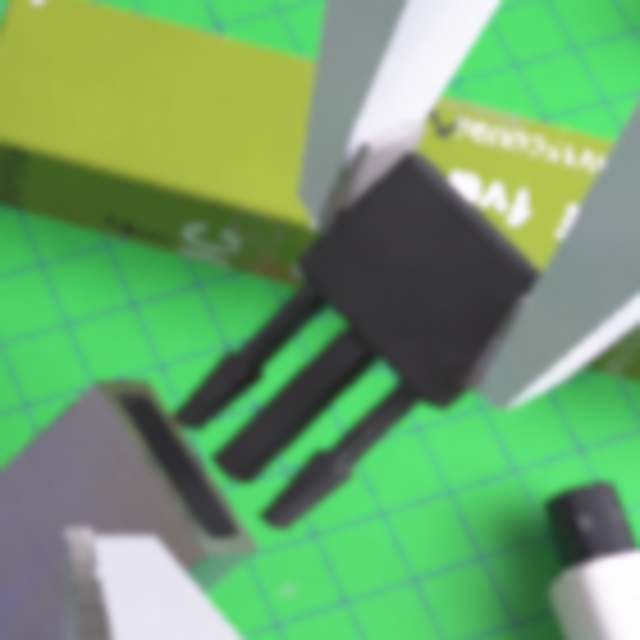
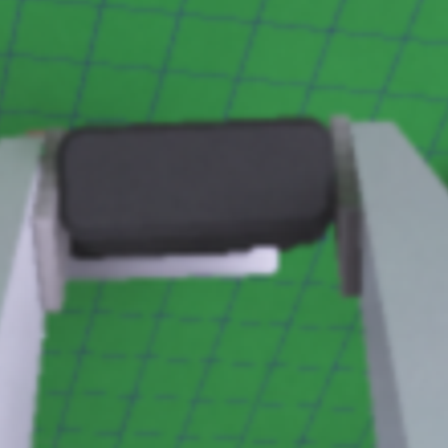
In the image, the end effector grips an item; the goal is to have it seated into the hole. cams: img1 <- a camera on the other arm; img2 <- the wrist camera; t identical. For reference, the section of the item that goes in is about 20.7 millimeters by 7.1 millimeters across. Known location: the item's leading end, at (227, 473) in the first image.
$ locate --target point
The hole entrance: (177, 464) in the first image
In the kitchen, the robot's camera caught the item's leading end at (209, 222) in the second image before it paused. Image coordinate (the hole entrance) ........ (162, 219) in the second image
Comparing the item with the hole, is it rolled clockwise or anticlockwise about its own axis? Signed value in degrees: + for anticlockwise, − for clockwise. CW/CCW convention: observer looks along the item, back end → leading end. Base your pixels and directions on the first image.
1
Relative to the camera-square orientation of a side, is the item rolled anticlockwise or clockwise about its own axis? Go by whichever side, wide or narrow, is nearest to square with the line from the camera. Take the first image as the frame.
Clockwise
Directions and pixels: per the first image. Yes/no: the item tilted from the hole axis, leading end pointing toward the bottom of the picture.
Yes
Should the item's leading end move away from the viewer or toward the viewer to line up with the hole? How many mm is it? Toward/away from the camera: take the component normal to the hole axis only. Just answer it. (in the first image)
Away, 1 mm
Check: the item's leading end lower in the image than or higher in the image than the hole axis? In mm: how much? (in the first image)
Lower, 5 mm
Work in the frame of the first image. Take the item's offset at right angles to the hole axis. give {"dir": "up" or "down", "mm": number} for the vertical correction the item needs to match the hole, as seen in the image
{"dir": "up", "mm": 5}
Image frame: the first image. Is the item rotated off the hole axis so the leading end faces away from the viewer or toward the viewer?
Toward
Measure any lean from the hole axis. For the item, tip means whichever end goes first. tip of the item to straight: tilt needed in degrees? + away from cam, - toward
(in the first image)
+13°
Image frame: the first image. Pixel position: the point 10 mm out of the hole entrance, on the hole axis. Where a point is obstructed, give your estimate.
(234, 415)
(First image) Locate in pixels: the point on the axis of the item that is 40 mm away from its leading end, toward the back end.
(469, 239)
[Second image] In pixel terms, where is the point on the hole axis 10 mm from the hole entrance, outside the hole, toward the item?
(169, 229)
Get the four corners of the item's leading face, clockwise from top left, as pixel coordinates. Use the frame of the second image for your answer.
(126, 194), (291, 187), (294, 251), (128, 258)
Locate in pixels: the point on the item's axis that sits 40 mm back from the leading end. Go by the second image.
(196, 180)
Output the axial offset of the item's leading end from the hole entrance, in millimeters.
5 mm
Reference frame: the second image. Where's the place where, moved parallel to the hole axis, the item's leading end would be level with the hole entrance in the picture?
(205, 218)
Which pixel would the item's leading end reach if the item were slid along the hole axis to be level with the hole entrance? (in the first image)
(199, 497)
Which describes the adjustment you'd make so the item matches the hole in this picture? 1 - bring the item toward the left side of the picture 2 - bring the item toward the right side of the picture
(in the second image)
1
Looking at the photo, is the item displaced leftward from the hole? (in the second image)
No
